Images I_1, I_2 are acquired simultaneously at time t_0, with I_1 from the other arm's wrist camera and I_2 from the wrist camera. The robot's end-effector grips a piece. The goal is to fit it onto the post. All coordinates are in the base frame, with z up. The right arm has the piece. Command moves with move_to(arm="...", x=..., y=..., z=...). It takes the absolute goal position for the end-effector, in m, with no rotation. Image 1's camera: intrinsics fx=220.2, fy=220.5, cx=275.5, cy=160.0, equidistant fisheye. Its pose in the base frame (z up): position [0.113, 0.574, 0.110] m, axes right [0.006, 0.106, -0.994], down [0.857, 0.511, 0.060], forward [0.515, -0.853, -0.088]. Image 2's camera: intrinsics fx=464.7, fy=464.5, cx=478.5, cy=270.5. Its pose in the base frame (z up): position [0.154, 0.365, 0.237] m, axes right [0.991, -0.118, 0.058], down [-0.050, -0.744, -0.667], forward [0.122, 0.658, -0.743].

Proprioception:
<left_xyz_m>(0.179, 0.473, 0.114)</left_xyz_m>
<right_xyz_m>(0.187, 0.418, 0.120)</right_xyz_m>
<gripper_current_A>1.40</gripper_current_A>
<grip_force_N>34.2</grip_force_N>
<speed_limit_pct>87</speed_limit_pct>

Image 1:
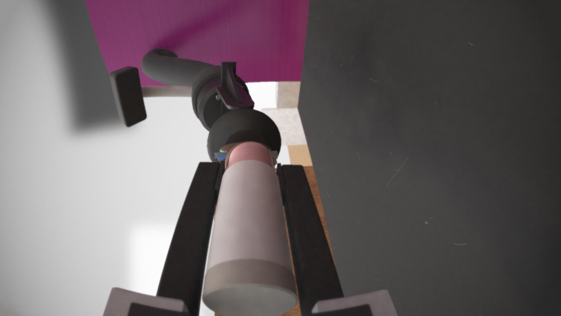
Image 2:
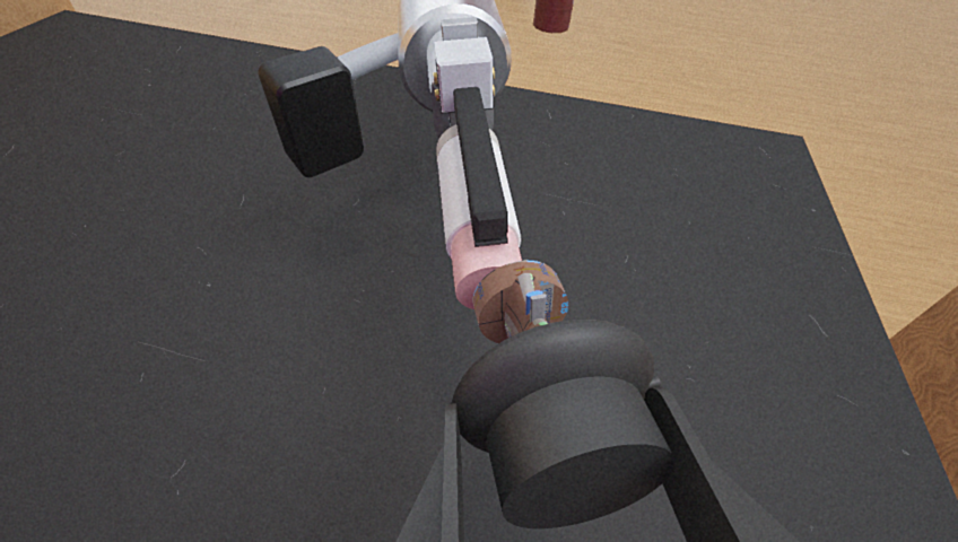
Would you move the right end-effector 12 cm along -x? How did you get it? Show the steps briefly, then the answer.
Now at (0.187, 0.418, 0.120)
Move by (-0.120, 0.000, 0.000)
x: 0.187 - 0.120 = 0.067
y: 0.418 + 0.000 = 0.418
z: 0.120 + 0.000 = 0.120
Answer: move_to(arm="right", x=0.067, y=0.418, z=0.120)
